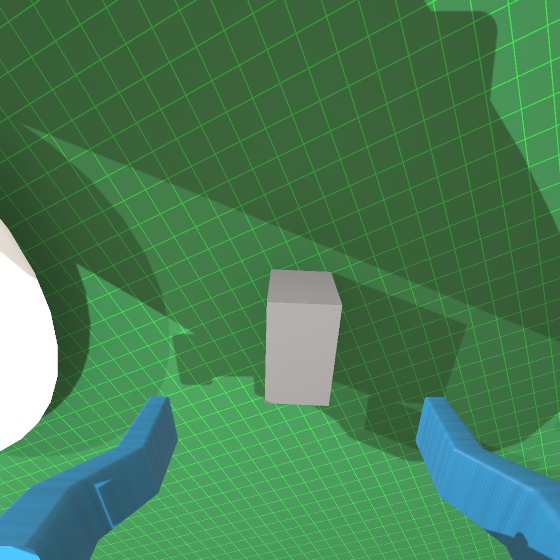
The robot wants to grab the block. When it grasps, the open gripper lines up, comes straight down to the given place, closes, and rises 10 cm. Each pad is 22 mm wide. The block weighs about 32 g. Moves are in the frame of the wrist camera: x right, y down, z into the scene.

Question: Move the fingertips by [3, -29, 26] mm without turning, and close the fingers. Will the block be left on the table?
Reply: No.
